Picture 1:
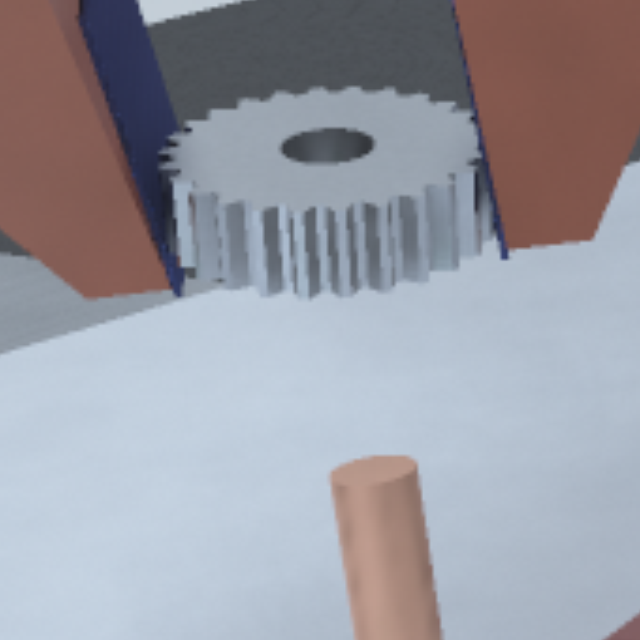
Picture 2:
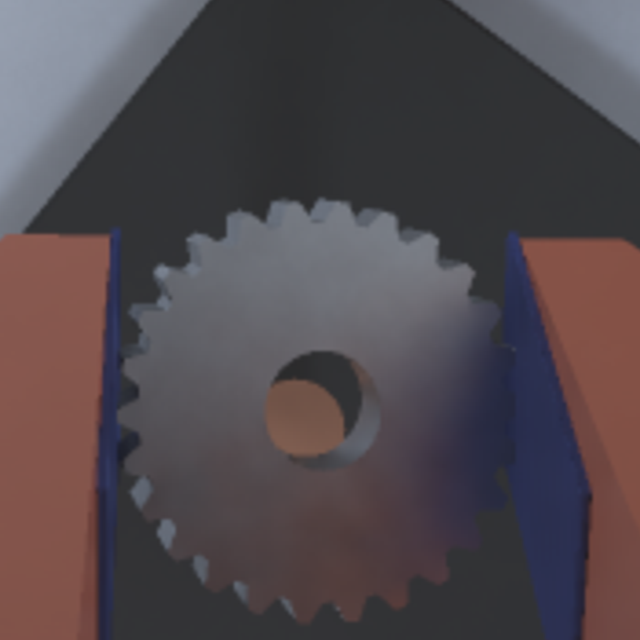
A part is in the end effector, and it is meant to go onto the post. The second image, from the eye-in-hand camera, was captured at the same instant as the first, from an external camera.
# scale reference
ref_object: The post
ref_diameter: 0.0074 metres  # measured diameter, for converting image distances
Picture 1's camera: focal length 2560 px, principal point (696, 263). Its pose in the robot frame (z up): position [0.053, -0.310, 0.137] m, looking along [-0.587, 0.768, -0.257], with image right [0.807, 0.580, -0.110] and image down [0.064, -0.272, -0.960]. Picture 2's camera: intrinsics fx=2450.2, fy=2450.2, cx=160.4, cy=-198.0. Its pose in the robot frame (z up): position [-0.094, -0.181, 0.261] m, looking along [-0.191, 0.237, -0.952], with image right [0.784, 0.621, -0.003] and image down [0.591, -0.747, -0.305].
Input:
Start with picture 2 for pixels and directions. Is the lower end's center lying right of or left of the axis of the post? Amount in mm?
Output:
0.3 mm left
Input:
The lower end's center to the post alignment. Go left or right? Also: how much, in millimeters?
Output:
0.3 mm right
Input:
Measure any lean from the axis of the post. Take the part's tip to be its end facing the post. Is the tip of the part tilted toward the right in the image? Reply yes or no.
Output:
no
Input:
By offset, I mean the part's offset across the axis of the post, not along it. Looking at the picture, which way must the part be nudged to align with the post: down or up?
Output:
Down
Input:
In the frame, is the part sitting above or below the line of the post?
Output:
Above
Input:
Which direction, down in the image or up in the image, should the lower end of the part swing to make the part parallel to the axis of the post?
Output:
Down
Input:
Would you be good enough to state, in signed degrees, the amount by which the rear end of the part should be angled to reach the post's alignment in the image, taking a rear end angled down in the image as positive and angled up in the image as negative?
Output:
-10°
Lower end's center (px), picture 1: (333, 228)
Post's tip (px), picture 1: (373, 470)
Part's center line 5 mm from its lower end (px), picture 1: (329, 172)
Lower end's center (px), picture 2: (306, 398)
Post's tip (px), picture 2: (296, 429)
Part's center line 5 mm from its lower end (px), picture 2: (317, 406)
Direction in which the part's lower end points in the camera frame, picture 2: [-0.09, 0.13, 0.99]
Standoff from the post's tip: 20.8 mm
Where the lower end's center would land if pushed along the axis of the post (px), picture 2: (291, 418)
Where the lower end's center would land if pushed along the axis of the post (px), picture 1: (369, 467)
